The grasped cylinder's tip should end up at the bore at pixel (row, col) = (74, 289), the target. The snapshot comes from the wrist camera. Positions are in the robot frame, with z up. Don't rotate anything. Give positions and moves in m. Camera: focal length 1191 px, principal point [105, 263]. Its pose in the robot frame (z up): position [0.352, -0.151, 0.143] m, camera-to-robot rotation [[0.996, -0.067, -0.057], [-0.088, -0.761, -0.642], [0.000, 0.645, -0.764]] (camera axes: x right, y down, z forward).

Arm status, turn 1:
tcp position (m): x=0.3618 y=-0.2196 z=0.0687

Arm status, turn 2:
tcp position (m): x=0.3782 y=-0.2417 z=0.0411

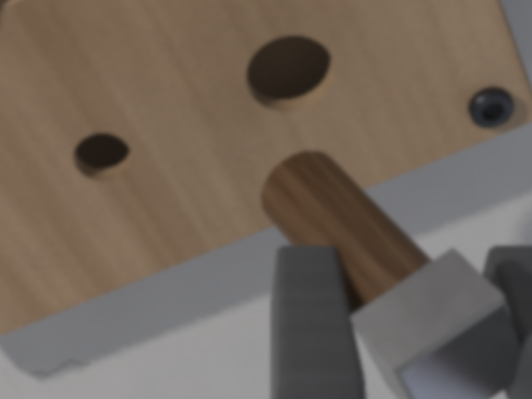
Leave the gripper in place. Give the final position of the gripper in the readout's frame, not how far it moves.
x=0.3782 y=-0.2417 z=0.0411

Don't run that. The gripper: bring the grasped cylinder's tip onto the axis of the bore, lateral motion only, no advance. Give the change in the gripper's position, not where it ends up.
x=0.0000 y=0.0094 z=0.0000
